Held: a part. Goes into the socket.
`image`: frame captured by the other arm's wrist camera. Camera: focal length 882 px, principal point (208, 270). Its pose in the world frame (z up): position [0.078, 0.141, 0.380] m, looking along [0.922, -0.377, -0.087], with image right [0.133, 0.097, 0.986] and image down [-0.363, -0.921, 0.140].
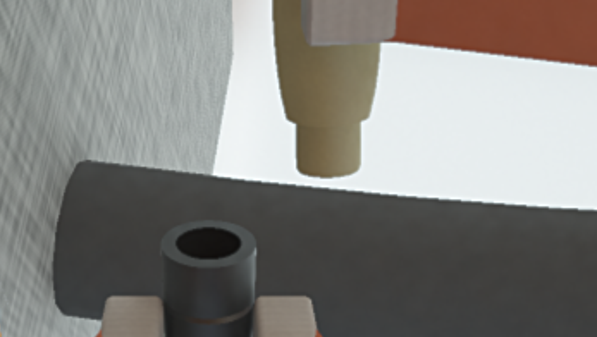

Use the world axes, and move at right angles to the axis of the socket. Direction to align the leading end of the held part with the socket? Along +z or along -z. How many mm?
16 mm -z
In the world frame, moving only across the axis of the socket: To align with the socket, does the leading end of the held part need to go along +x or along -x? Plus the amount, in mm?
5 mm -x
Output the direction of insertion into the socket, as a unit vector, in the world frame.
[0.17, -0.98, 0.07]
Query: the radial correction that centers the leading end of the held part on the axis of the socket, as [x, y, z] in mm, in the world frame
[-4.8, -2.1, -16.2]
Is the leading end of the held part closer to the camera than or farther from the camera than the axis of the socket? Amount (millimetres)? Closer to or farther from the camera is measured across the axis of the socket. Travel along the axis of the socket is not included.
4 mm farther
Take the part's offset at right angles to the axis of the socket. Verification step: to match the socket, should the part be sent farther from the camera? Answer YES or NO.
NO
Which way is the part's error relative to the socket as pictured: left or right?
Right
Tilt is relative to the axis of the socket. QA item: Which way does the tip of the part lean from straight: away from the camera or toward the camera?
The tip leans 7.8° toward the camera.
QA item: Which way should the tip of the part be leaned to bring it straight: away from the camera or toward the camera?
The tip should be leaned 7.8° away from the camera.
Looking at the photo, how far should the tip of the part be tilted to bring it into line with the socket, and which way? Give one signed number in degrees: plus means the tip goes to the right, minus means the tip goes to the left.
-4.1°
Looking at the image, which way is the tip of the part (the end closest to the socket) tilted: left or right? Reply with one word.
right
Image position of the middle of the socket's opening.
(208, 242)
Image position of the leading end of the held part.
(328, 169)
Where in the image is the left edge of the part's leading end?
(297, 170)
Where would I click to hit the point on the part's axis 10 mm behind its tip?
(327, 98)
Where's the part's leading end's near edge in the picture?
(329, 178)
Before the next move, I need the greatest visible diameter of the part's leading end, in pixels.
62
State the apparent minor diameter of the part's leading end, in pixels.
18
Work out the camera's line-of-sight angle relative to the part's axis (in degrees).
72.8
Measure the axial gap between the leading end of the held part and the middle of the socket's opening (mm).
10
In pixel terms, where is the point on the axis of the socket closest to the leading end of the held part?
(208, 177)
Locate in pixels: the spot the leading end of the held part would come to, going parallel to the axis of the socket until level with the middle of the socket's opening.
(323, 234)
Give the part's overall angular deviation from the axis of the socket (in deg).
8.8
